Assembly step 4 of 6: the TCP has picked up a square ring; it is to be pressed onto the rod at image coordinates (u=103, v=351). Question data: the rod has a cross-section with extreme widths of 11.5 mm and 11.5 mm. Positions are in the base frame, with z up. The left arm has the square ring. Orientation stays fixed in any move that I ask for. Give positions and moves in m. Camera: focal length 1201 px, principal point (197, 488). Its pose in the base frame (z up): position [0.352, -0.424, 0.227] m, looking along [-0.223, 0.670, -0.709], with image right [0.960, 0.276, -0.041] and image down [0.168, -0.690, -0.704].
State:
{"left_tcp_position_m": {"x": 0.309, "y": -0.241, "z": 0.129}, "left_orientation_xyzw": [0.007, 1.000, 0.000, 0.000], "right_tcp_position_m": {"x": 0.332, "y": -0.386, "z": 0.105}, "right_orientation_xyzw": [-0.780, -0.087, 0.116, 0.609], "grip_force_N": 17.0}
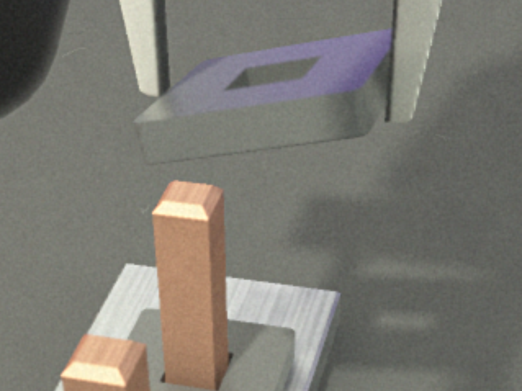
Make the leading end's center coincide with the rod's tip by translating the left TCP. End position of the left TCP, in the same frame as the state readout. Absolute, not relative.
{"x": 0.286, "y": -0.275, "z": 0.100}
